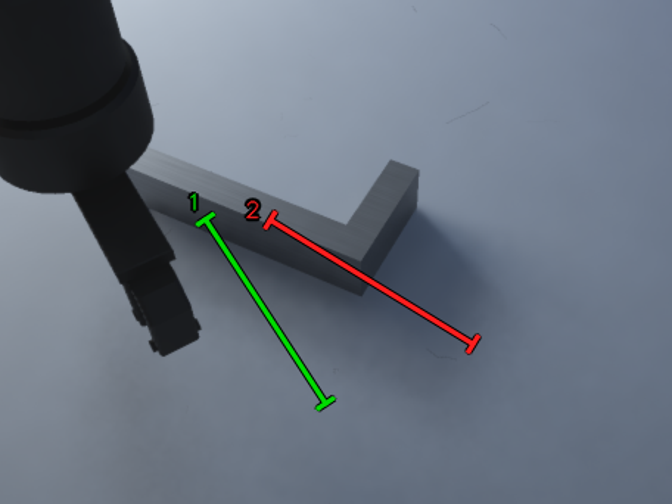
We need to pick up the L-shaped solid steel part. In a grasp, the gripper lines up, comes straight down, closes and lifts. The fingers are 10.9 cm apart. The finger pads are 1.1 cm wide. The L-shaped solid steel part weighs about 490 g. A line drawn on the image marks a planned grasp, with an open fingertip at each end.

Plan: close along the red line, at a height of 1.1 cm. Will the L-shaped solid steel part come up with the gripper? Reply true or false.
false
